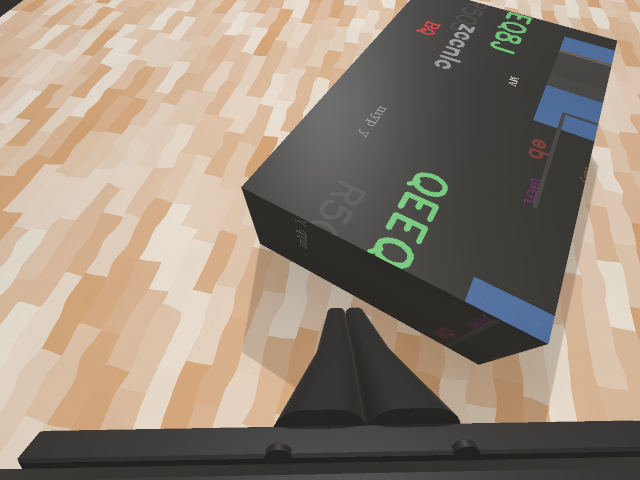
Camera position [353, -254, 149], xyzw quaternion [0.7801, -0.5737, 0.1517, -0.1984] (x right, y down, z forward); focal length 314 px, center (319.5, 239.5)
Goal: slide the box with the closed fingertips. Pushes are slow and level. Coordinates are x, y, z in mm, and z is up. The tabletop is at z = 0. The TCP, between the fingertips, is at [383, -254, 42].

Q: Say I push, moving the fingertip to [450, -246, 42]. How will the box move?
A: It slides, and turns clockwise by about 10° (seen from above).

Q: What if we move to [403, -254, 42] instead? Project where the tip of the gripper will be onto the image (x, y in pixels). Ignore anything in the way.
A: [358, 266]

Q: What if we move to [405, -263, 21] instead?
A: [374, 287]

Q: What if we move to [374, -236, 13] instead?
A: [292, 342]
